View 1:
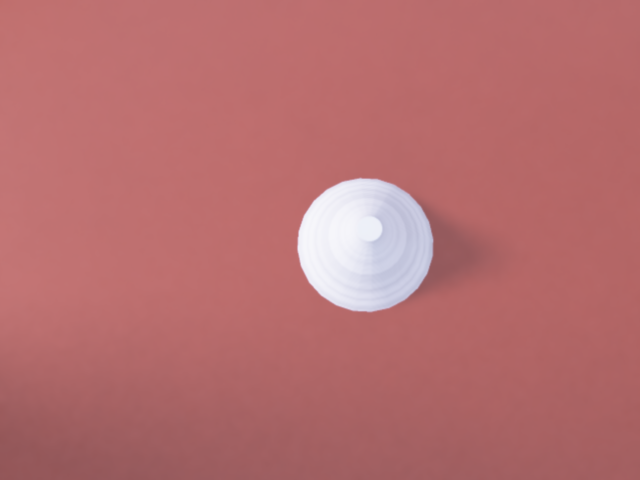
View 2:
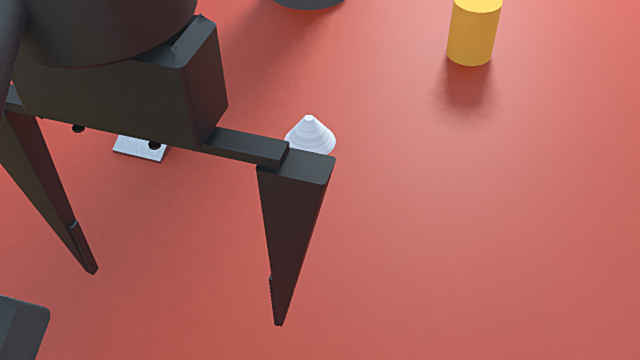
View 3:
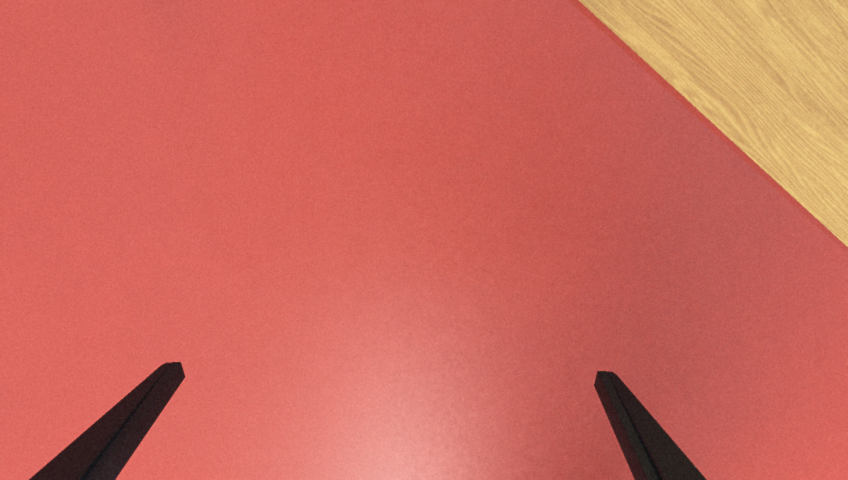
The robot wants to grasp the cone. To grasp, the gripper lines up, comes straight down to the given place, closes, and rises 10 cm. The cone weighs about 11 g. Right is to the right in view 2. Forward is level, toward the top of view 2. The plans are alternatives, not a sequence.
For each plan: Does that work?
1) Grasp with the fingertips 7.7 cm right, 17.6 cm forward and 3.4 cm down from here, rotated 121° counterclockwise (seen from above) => No
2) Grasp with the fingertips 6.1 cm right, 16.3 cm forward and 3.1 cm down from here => No
